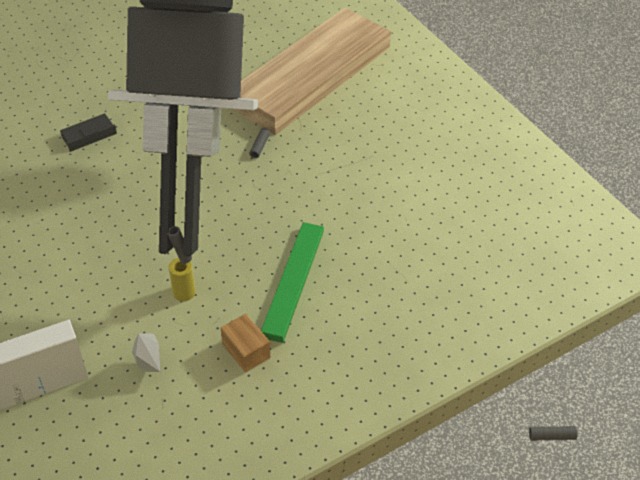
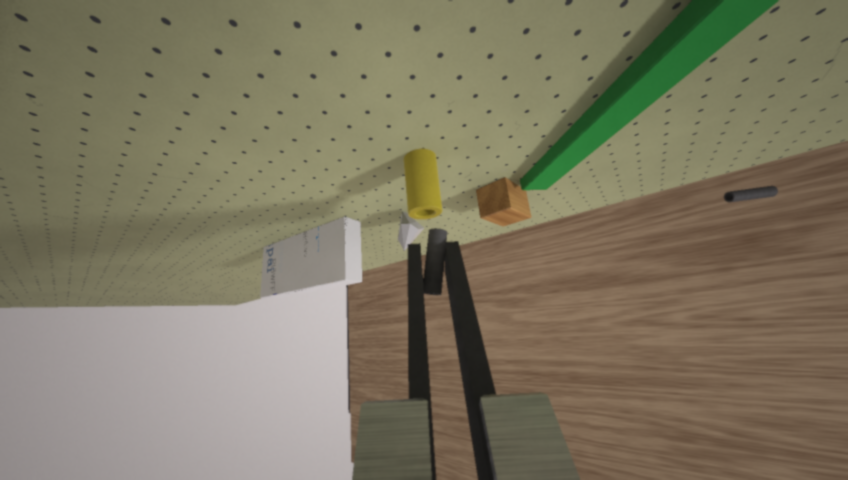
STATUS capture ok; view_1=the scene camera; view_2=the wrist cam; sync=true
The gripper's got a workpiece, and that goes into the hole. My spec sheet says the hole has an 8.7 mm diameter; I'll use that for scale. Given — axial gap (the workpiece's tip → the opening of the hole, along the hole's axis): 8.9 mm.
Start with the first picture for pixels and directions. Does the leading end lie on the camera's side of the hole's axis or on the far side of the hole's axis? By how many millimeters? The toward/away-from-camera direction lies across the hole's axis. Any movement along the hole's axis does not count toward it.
2.0 mm to the camera's side
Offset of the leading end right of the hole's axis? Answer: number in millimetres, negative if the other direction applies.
+4.5
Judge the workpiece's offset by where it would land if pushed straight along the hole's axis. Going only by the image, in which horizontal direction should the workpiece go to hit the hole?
Leftward
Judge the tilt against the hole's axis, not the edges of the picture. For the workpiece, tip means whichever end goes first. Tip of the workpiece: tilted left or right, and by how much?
Right by 11°
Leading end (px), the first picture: x=186, y=258
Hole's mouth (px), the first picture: x=180, y=266
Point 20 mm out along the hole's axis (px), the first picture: x=177, y=246
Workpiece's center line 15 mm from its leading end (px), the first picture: x=179, y=244
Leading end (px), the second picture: x=438, y=231
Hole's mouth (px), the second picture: x=425, y=213
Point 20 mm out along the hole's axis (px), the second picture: x=429, y=256
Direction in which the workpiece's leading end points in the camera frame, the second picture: [0.12, -0.96, 0.26]
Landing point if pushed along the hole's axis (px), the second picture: x=436, y=213
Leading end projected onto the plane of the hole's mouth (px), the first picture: x=187, y=267
